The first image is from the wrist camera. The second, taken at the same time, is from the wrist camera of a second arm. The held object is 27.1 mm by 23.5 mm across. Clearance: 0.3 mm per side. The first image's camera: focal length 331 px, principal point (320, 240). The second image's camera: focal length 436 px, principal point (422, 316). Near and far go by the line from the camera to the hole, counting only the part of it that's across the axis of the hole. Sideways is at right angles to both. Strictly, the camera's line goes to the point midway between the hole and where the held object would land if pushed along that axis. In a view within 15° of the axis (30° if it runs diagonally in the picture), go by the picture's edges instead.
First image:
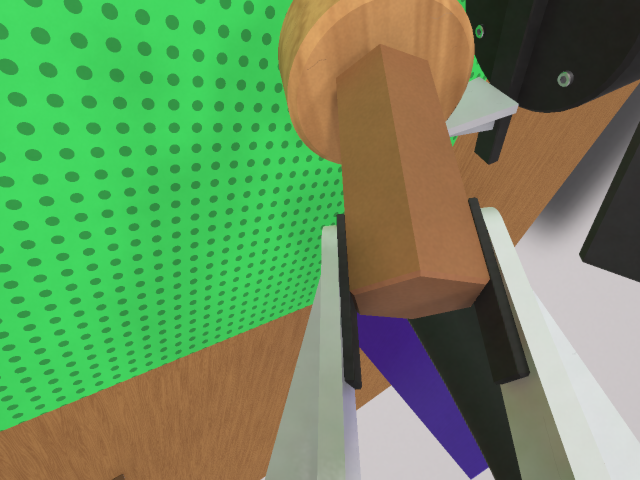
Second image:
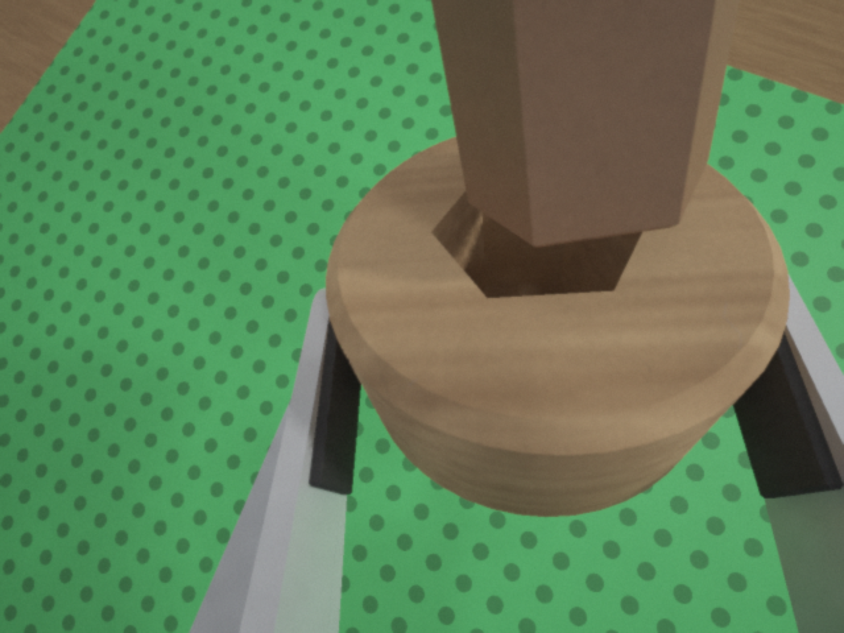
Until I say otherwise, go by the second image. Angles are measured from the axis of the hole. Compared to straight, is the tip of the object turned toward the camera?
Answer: Yes

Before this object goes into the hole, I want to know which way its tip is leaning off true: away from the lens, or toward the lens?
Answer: Toward the lens

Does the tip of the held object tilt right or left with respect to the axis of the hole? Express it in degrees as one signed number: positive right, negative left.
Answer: 8

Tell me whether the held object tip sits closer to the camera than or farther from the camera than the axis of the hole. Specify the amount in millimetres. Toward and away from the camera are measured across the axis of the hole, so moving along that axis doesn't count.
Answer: Farther, 1.4 mm
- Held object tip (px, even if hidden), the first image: (381, 90)
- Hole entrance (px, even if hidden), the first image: (379, 96)
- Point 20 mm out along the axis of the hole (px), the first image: (401, 138)
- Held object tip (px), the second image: (581, 188)
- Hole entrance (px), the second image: (537, 223)
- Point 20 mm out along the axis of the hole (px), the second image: (550, 58)
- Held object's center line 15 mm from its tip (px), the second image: (581, 47)
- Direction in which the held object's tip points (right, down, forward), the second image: [0.23, 0.73, 0.64]
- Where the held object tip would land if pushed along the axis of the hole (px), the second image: (576, 218)
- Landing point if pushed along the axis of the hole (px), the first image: (376, 81)

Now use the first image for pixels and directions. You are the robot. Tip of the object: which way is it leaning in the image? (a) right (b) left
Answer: a
